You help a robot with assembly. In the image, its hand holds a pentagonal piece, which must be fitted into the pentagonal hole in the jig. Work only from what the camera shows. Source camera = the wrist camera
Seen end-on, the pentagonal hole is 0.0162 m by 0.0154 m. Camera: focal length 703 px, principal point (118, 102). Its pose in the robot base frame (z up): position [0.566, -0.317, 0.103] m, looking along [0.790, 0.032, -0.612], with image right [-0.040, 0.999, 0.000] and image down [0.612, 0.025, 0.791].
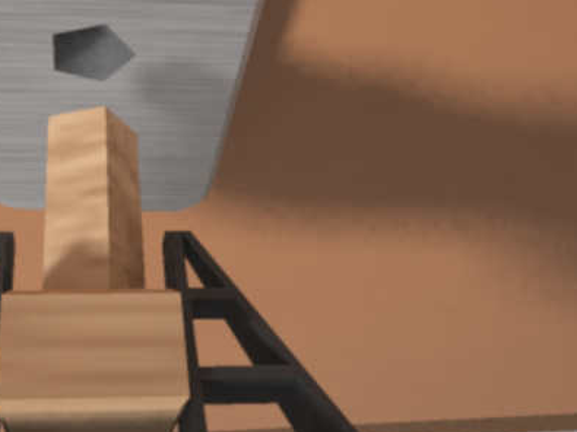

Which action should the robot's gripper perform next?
It's lined up and straight, so guide it straight in.
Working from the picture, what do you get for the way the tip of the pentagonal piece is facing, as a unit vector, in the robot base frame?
[0.00, -0.03, -1.00]
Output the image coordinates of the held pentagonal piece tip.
(88, 133)
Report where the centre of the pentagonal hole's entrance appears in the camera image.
(90, 53)
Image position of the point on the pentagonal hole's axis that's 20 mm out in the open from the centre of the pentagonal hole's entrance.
(87, 142)
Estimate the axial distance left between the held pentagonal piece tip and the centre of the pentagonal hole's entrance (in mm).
18 mm
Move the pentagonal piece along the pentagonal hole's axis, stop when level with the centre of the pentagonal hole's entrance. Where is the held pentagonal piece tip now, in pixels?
(91, 53)
